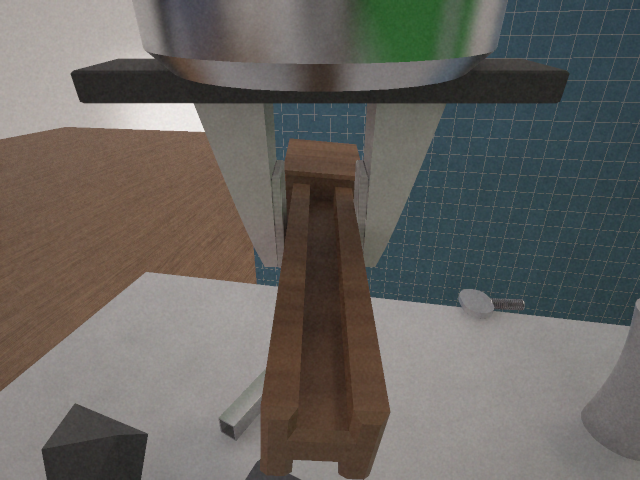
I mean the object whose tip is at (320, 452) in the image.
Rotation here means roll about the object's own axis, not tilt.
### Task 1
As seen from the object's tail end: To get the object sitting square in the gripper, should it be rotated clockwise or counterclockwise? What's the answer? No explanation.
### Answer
Clockwise
